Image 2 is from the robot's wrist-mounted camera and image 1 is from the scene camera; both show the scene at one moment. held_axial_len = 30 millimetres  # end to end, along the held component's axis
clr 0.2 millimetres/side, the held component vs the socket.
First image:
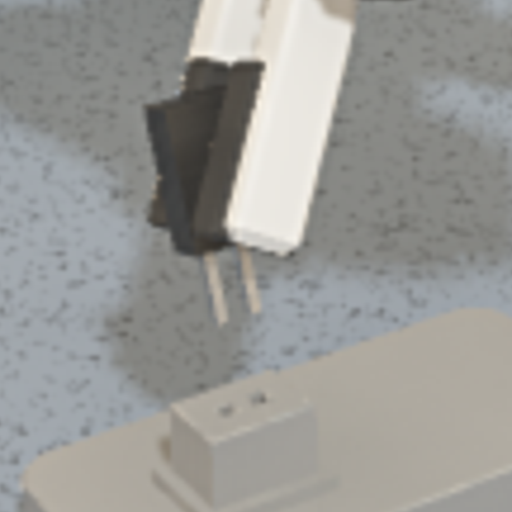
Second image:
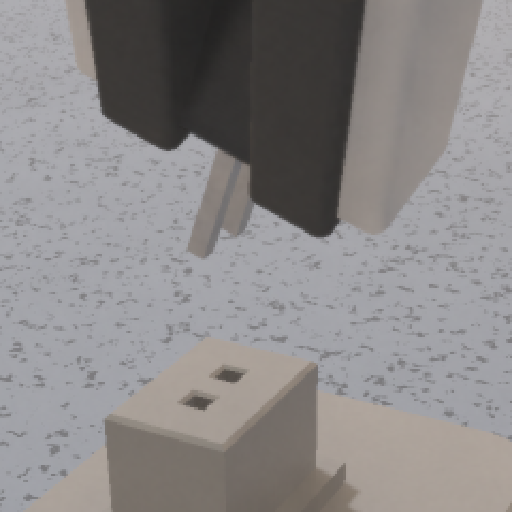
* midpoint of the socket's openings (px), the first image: (242, 403)
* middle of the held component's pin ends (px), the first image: (237, 316)
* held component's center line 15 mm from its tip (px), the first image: (213, 206)
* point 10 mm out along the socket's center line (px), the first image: (240, 338)
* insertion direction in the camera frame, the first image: [0.03, 0.92, 0.40]
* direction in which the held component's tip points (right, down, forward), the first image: [0.21, 0.97, 0.10]
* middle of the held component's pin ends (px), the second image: (216, 239)
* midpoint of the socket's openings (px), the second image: (214, 386)
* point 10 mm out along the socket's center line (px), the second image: (210, 274)
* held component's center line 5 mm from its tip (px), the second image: (234, 184)
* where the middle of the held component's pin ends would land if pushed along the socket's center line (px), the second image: (220, 388)
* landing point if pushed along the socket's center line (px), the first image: (240, 401)
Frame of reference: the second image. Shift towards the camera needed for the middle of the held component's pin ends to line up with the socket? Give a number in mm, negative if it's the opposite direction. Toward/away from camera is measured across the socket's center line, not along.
-0.3
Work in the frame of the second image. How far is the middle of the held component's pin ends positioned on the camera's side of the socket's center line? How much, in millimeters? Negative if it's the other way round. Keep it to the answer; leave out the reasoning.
0.3
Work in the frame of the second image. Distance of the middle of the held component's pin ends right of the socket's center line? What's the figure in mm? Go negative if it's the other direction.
0.6
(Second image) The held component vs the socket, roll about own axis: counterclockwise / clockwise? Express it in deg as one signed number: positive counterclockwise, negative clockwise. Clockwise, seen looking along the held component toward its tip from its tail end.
0
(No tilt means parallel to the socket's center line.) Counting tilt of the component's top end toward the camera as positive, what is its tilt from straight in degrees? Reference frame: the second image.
10°
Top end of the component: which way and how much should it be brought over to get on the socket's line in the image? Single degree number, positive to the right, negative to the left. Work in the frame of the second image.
-17°
